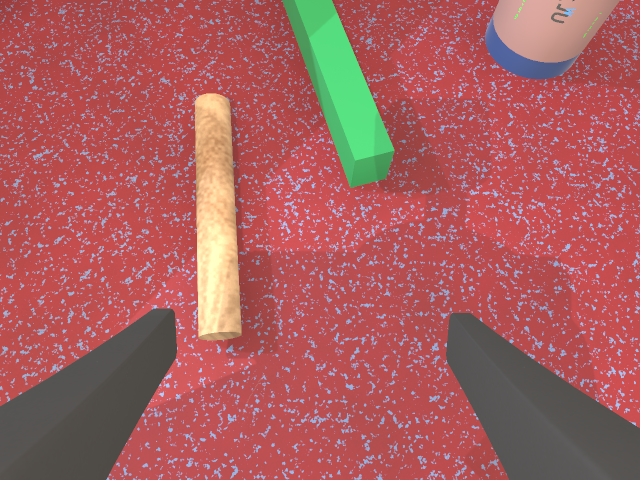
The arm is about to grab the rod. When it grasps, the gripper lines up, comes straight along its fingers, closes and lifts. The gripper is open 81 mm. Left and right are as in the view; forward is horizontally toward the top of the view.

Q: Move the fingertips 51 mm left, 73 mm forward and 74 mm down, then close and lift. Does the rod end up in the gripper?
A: No.

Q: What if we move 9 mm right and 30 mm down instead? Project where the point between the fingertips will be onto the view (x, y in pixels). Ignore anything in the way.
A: (337, 348)

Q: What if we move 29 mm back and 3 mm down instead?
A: (311, 439)
